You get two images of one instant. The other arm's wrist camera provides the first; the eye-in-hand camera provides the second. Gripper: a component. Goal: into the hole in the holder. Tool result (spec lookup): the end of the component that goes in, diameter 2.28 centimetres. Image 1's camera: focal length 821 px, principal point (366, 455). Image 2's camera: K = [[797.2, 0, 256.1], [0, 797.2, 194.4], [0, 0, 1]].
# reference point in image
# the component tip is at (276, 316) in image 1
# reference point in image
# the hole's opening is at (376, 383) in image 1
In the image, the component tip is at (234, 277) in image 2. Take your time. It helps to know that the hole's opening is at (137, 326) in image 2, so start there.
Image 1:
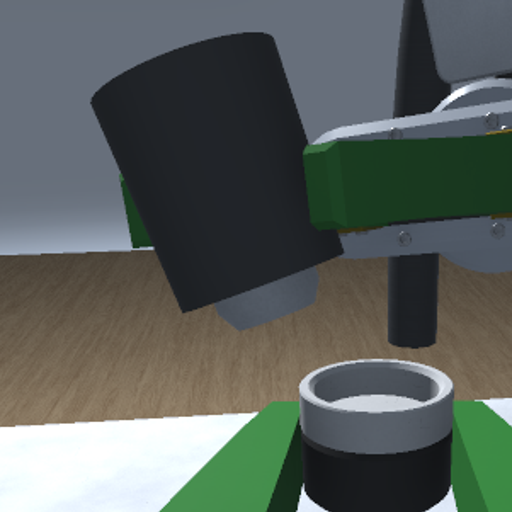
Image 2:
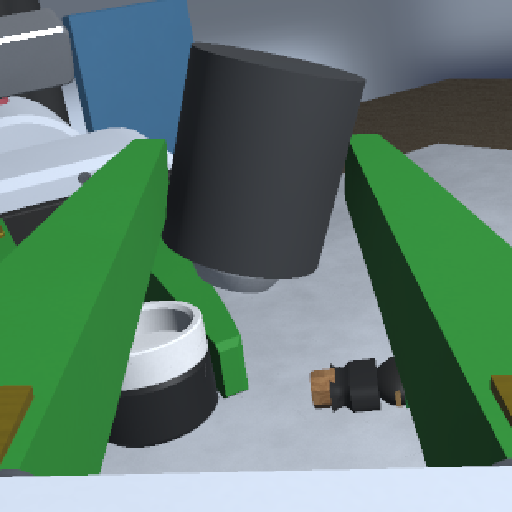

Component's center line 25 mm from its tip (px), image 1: (232, 200)
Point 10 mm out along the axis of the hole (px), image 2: (128, 287)
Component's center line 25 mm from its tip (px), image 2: (255, 174)
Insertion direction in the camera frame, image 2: [0.17, 0.96, 0.24]
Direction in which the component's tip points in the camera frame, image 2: [-0.20, 0.95, 0.24]
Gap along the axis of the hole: 10.0 mm
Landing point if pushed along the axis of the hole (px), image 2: (241, 317)
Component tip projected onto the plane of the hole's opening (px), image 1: (279, 360)
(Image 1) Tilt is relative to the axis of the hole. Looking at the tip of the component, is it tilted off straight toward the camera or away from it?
Toward
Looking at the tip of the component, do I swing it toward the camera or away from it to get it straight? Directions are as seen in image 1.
Away
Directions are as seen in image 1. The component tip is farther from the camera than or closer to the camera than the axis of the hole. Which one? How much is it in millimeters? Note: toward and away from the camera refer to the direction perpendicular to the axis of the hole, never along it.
16.2 mm farther
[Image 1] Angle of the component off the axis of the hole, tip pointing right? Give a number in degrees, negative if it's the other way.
19
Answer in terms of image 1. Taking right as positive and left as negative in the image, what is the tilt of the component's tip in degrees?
19°
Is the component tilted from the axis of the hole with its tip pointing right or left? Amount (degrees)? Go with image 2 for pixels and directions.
21 degrees left
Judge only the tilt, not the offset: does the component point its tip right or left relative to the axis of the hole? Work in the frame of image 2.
Left
